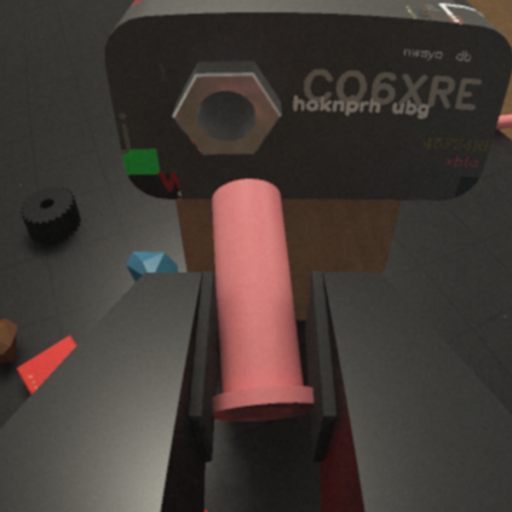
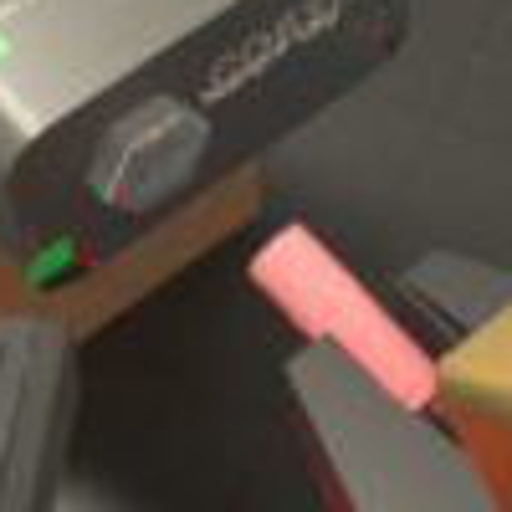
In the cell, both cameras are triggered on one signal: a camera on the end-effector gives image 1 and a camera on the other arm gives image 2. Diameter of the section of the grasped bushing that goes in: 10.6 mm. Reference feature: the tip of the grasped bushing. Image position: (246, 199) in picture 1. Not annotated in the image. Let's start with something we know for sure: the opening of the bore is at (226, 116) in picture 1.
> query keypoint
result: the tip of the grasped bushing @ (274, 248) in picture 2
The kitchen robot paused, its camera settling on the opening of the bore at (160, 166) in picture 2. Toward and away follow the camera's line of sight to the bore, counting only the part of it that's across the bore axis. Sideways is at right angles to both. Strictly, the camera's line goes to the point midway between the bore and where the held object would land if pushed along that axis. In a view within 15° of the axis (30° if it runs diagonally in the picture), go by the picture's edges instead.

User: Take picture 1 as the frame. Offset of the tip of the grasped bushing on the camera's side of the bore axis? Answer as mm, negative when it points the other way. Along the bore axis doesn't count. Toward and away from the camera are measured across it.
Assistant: -1
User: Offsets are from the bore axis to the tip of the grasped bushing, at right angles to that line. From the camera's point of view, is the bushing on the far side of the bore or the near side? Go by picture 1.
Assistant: The far side
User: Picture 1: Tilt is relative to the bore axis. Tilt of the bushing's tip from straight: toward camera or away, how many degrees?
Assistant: Toward, 16°
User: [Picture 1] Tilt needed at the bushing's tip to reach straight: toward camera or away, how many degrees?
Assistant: Away, 16°
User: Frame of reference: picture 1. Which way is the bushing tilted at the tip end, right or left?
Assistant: Left
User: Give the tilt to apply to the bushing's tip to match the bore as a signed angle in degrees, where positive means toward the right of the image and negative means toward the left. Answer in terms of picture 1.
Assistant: +7°
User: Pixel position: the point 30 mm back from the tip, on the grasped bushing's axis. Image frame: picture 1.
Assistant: (263, 393)
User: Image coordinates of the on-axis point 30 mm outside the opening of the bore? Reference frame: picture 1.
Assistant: (214, 224)
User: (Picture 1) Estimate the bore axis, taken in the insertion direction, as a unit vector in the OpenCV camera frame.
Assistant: [0.00, -0.70, 0.71]
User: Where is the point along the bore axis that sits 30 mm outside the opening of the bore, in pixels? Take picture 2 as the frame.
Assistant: (281, 290)
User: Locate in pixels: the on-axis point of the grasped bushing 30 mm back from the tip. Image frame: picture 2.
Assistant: (410, 391)
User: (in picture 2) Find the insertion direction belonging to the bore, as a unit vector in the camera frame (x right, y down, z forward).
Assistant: [-0.64, -0.61, 0.46]
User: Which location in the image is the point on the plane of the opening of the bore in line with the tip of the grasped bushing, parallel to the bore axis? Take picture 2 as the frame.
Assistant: (182, 155)
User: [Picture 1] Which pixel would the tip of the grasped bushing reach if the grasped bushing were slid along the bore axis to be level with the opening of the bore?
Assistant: (249, 121)
